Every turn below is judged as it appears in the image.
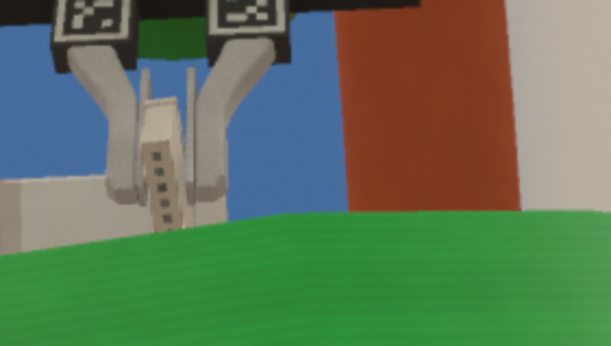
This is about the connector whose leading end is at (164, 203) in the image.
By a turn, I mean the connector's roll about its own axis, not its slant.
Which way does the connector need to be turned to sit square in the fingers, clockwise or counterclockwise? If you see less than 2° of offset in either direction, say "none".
Clockwise
